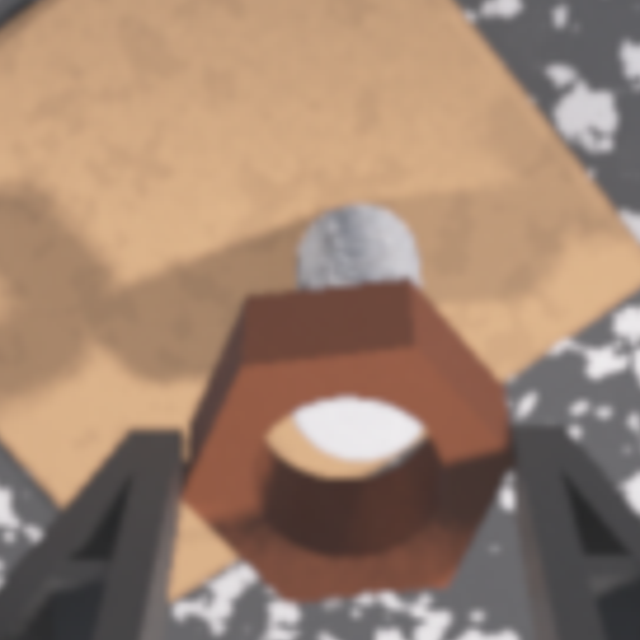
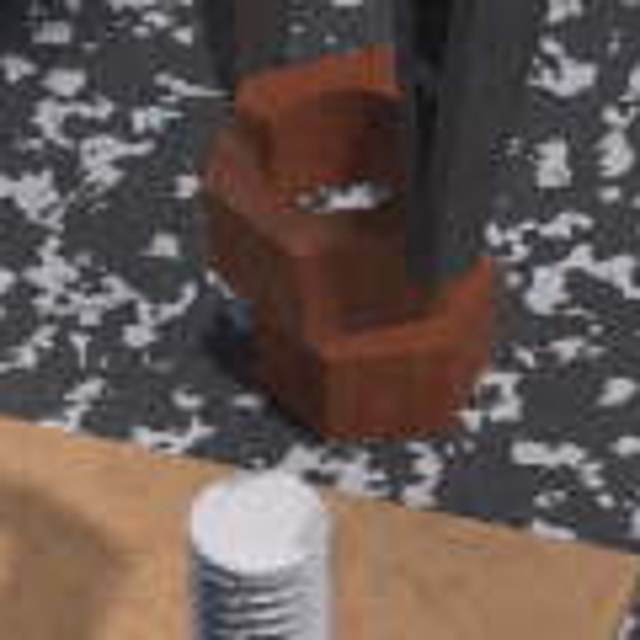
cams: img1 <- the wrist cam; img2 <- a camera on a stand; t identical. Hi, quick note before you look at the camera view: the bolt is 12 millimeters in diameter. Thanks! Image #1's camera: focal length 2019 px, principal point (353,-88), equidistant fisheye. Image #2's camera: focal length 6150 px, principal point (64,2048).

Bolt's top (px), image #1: (360,399)
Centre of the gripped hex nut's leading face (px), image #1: (345,402)
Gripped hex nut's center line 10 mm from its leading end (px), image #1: (347,479)
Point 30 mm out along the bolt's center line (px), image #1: (365,578)
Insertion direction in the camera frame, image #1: [-0.01, -0.18, 0.98]
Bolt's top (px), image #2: (258,518)
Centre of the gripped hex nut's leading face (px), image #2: (351,244)
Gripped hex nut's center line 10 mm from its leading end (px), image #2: (340,151)
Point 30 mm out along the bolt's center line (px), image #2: (253,232)
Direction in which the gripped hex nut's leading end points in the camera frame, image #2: [0.12, 0.46, 0.88]
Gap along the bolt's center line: 22.5 mm
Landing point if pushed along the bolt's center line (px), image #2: (351,457)
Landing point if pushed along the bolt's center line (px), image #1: (345,287)

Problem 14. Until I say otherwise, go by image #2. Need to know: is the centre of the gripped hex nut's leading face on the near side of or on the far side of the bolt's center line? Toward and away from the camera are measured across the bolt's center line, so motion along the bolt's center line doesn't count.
Far side
